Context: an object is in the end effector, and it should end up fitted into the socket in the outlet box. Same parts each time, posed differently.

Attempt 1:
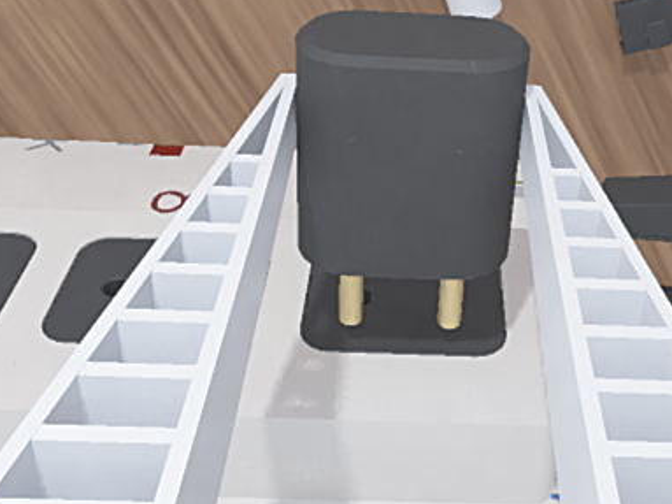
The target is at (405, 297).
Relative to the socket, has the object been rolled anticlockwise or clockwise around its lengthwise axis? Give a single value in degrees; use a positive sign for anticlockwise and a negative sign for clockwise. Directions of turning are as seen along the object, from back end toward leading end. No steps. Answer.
0

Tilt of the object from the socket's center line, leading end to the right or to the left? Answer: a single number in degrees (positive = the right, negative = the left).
0

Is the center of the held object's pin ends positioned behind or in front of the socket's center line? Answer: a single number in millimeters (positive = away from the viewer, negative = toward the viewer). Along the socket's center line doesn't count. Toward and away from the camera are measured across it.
-13.5

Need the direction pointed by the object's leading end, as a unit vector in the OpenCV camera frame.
[-0.07, 0.89, 0.45]

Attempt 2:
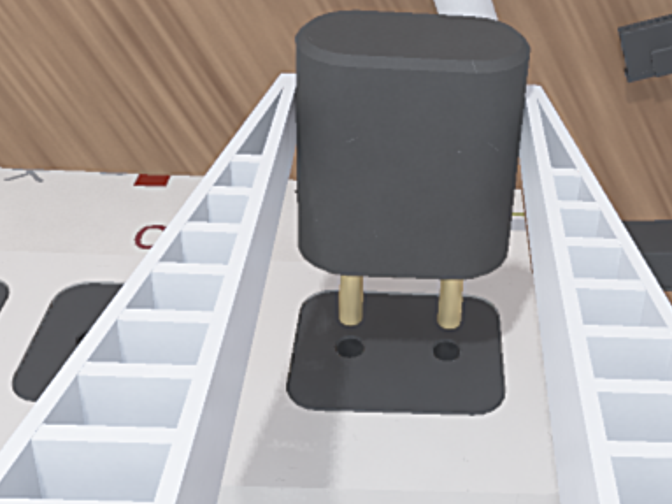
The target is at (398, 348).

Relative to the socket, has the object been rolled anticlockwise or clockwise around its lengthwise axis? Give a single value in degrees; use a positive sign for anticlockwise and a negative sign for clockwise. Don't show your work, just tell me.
0

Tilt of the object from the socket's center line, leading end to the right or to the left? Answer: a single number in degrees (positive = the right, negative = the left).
0

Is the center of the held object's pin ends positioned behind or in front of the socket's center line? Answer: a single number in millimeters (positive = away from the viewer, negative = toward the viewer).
0.0

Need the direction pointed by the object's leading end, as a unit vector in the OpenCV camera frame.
[-0.07, 0.89, 0.45]

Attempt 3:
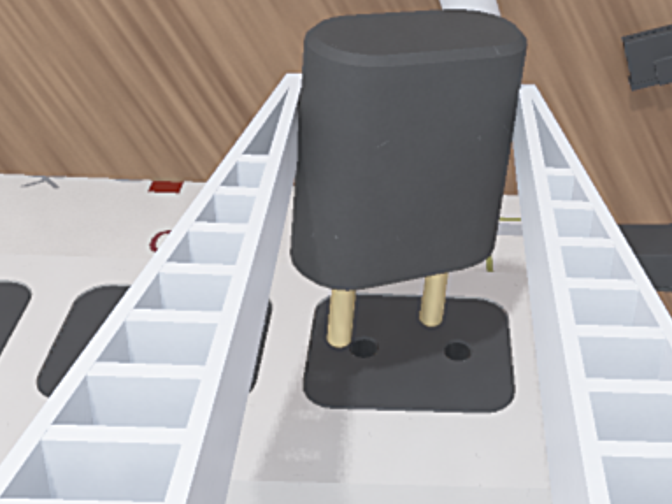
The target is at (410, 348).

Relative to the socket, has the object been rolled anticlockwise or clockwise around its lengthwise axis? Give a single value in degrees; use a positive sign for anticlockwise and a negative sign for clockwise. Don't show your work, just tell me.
+25

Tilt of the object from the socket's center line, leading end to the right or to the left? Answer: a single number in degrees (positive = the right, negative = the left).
-3

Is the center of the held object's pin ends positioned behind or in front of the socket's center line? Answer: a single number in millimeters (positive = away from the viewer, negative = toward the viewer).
-7.5

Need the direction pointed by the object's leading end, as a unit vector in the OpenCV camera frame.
[-0.12, 0.92, 0.38]

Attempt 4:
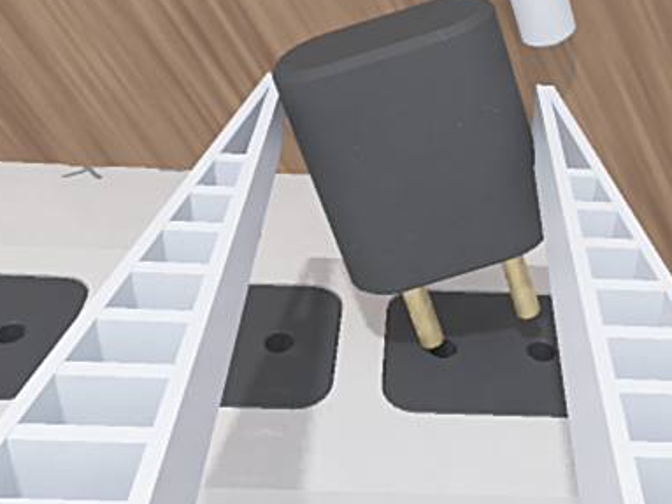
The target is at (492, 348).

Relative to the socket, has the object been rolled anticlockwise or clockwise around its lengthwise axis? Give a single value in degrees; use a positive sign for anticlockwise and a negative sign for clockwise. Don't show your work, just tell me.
+5

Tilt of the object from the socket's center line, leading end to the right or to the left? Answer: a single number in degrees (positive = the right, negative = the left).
+21

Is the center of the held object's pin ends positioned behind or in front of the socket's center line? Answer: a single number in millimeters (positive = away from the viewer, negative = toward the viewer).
-0.3

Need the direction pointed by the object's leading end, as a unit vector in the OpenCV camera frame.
[0.28, 0.90, 0.34]

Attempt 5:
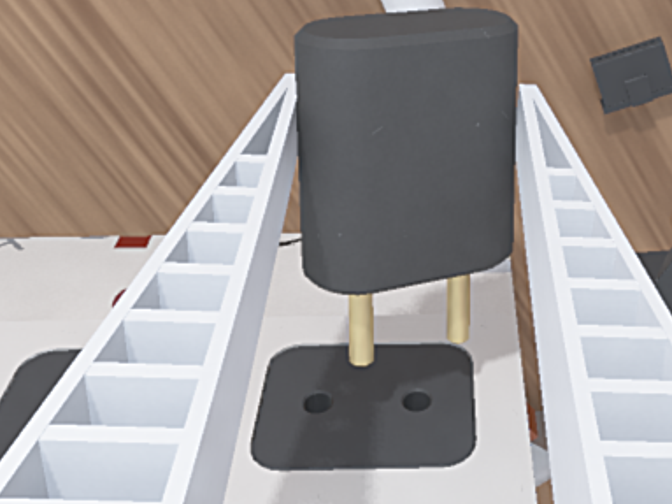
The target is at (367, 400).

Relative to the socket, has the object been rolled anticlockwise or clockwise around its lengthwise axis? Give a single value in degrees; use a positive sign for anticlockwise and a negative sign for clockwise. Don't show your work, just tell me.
+23

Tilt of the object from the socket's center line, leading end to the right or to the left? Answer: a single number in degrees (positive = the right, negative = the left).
-1

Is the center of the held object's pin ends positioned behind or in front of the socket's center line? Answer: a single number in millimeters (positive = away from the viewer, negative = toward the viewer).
-2.6

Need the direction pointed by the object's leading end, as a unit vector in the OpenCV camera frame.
[-0.01, 0.97, 0.25]

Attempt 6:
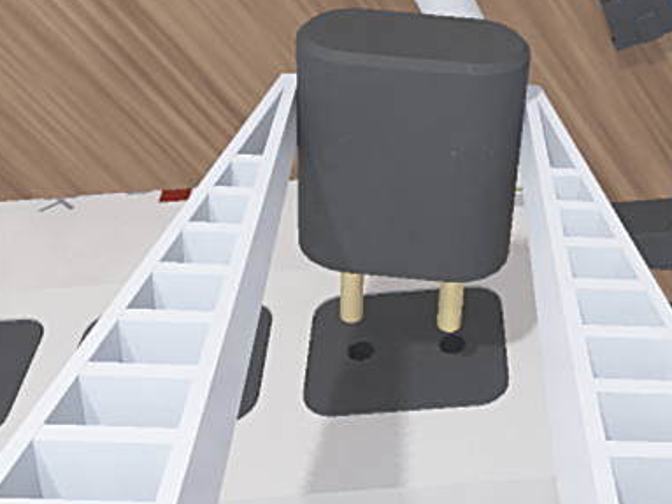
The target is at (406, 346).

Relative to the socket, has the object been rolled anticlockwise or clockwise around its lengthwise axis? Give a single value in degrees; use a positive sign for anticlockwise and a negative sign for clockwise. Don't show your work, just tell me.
-6

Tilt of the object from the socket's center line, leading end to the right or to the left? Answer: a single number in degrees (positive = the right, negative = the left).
-8

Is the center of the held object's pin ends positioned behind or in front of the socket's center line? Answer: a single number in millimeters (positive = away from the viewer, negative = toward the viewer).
-7.4

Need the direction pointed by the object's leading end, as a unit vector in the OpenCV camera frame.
[-0.07, 0.89, 0.45]

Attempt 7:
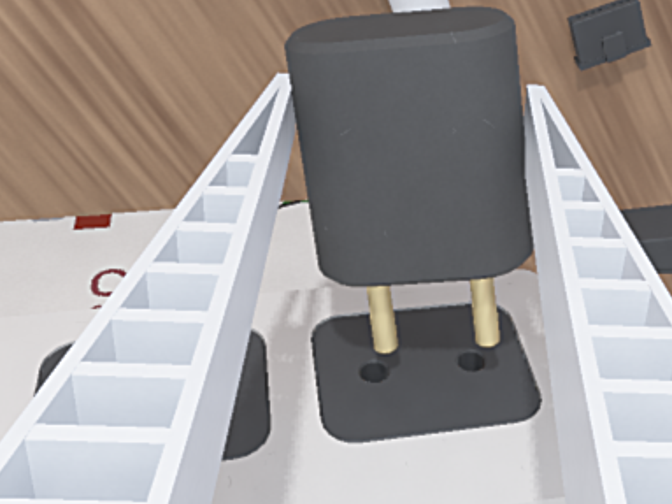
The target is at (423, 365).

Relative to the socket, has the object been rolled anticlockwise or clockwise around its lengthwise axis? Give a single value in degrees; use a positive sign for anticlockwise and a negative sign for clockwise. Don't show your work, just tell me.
-15

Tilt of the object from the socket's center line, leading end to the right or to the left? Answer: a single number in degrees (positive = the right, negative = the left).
+10

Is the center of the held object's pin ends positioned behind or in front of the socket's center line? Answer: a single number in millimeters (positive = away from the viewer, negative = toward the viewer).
-3.4

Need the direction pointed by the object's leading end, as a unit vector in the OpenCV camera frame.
[0.10, 0.96, 0.28]

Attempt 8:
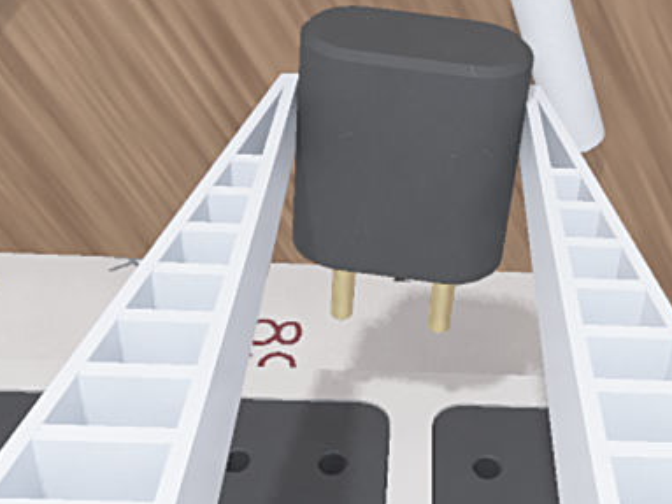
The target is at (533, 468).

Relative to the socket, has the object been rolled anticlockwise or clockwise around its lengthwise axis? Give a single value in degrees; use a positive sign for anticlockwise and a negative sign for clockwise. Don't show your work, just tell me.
-5

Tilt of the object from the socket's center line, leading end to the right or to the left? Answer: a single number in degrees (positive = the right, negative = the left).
-2

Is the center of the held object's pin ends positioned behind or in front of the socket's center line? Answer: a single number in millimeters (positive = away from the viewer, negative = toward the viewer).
+5.3

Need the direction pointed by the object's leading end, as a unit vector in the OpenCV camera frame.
[-0.11, 0.89, 0.45]
